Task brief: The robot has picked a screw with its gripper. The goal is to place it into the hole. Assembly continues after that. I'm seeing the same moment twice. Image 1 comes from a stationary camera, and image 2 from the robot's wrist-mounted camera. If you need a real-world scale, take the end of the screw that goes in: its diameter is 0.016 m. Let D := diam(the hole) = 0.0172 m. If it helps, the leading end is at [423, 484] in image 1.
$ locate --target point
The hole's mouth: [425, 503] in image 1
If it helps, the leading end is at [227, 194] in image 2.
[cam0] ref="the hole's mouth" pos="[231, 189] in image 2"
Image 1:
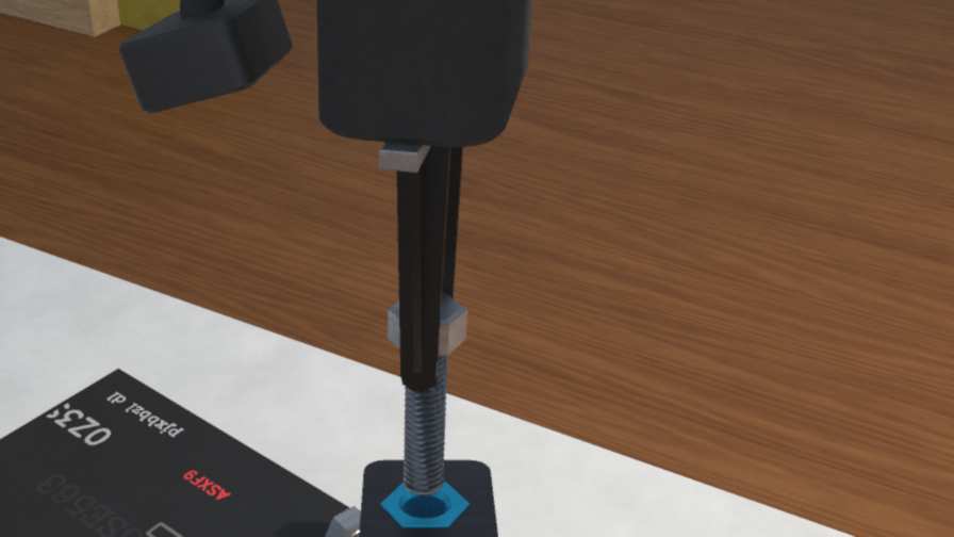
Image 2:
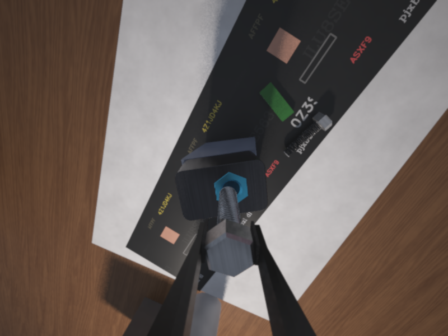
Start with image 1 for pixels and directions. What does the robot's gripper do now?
Swing the screw's back end 3 deg further from the camera, pivoting on its leading end. Move the screw 0.8 mm to the right and 4.0 mm further from the camera. Then guide it straight in.
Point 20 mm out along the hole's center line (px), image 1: [425, 459]
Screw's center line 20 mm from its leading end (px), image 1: [424, 441]
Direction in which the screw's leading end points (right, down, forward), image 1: [-0.04, 0.91, 0.42]
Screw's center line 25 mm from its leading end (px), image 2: [228, 207]
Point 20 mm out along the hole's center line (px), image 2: [233, 198]
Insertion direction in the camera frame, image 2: [-0.03, -0.29, 0.96]
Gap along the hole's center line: 11.2 mm
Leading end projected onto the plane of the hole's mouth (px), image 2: [227, 189]
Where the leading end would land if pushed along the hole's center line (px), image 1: [422, 508]

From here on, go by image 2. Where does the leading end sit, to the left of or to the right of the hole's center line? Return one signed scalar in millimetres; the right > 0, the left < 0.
-4.0
